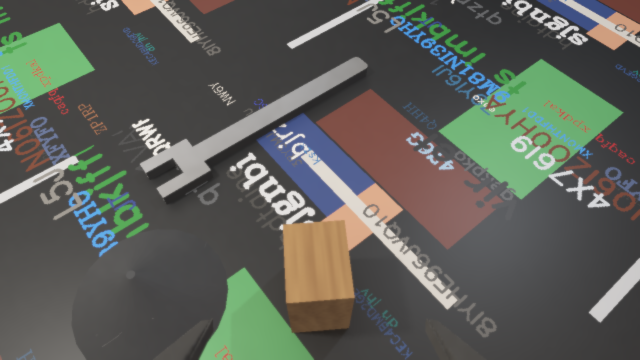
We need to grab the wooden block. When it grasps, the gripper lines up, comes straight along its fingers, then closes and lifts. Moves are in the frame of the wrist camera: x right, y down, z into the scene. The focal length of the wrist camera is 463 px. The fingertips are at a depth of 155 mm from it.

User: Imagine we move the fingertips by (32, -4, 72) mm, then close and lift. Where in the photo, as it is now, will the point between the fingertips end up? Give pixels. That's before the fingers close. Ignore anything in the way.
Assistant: (384, 270)

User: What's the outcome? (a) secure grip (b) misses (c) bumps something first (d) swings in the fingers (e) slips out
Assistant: c
